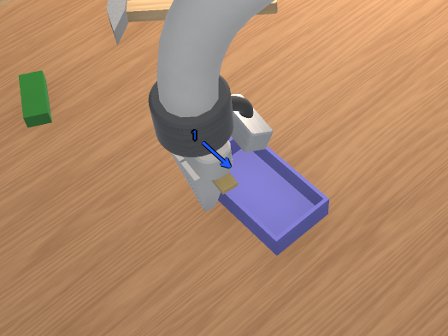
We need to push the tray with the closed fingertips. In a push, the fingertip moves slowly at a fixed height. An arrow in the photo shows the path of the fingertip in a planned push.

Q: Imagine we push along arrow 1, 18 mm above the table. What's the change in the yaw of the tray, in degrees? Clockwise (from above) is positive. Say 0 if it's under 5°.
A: 0
